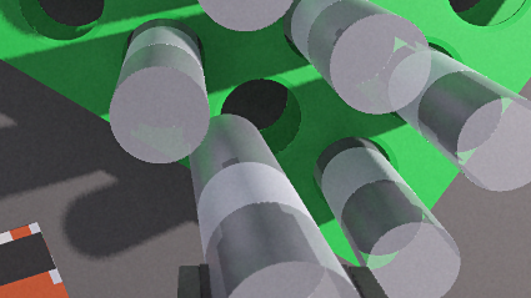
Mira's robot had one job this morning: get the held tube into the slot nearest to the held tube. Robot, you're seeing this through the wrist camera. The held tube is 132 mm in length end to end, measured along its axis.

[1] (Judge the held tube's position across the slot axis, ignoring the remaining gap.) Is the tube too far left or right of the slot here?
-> left

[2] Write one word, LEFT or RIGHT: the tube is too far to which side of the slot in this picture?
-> LEFT

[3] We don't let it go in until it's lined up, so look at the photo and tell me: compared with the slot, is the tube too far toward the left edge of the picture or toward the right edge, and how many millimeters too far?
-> Toward the left edge, 14 mm

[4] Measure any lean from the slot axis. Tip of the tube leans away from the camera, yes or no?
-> Yes

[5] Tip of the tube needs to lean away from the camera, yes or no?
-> No

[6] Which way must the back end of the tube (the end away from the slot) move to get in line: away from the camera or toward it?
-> Away from the camera

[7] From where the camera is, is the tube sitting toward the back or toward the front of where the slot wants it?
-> back

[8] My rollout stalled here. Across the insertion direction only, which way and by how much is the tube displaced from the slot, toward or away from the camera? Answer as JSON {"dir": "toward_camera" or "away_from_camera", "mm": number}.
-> {"dir": "away_from_camera", "mm": 2}

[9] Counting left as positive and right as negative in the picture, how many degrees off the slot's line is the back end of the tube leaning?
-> -2°

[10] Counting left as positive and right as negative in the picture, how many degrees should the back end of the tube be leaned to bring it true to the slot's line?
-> 2°
